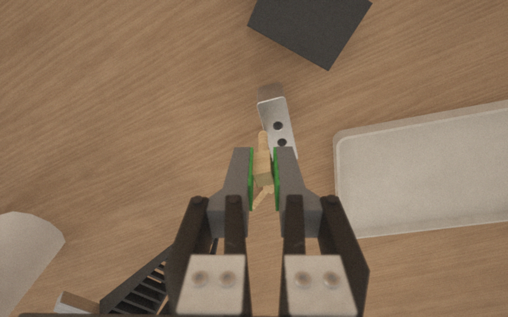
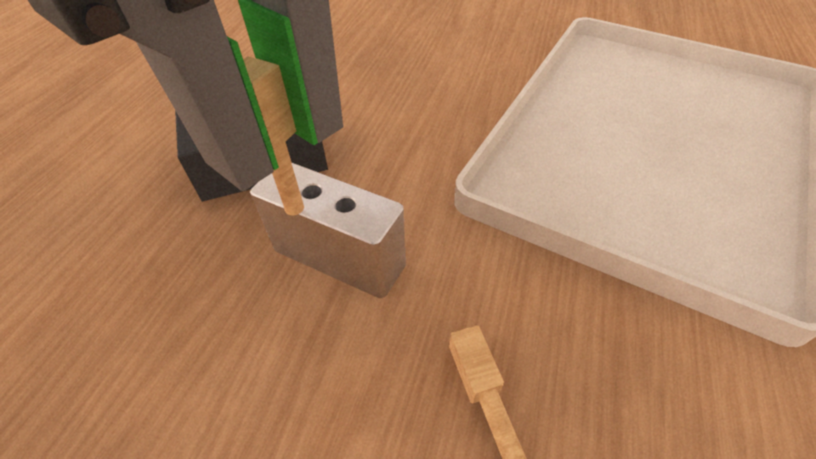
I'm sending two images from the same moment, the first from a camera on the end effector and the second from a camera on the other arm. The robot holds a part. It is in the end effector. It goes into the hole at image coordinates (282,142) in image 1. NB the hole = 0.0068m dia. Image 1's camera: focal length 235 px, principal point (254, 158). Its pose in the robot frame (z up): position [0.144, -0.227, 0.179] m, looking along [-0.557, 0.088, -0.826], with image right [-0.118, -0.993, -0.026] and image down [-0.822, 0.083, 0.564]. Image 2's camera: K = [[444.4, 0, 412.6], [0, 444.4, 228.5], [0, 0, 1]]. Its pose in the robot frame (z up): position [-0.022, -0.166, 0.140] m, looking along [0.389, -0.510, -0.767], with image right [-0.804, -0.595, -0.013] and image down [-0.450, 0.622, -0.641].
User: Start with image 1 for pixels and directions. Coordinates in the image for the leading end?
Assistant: (263, 134)
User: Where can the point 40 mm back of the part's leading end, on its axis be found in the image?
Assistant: (263, 169)
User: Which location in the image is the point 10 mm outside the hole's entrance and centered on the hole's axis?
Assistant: (283, 150)
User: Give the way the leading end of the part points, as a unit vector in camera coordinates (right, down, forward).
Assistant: [0.03, -0.56, 0.83]
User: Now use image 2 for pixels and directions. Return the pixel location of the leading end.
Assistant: (294, 208)
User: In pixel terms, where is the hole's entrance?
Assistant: (345, 204)
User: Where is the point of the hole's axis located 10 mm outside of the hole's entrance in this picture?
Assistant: (341, 182)
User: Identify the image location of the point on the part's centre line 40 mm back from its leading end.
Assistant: (260, 101)
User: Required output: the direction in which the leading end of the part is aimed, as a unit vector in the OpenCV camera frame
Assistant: [0.01, 0.64, 0.77]
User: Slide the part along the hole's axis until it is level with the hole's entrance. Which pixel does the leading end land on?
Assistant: (296, 214)
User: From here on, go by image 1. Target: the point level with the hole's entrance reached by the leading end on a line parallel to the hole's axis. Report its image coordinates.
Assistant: (263, 132)
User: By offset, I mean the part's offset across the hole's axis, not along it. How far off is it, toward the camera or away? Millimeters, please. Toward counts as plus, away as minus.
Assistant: +9.8 mm
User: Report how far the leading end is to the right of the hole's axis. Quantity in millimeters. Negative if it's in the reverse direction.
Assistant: -12.7
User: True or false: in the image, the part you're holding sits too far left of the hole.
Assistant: True
